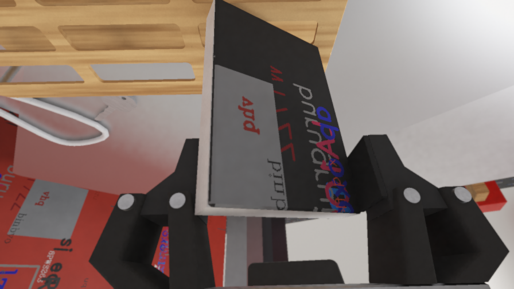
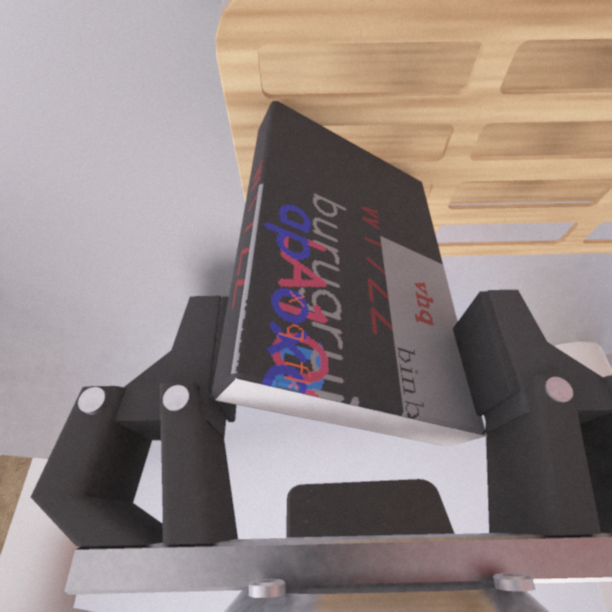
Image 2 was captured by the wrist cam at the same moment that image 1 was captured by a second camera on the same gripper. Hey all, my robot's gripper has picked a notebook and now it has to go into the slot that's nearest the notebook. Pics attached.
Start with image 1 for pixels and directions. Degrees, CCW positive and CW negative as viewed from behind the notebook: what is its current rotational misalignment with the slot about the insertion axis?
-29°

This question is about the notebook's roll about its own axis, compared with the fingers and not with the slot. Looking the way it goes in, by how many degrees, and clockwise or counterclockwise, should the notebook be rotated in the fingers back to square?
It should be rotated 29° counterclockwise back to square.

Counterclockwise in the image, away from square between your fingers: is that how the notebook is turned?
No

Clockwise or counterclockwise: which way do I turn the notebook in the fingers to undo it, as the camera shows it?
counterclockwise

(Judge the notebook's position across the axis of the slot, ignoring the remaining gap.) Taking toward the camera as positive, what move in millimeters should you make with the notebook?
-2.2 mm

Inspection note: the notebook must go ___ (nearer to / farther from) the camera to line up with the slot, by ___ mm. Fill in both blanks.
Farther from, 2.2 mm

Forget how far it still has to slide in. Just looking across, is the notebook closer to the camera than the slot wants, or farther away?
closer

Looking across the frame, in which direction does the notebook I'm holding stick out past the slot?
To the right.

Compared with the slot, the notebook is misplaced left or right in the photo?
Right

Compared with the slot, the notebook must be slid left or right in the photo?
Left

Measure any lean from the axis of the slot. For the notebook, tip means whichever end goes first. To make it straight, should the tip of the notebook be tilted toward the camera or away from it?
The tip should be tilted 5° away from the camera.

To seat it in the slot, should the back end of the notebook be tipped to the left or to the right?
left

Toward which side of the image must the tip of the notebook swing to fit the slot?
Right

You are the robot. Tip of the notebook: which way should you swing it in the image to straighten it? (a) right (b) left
a
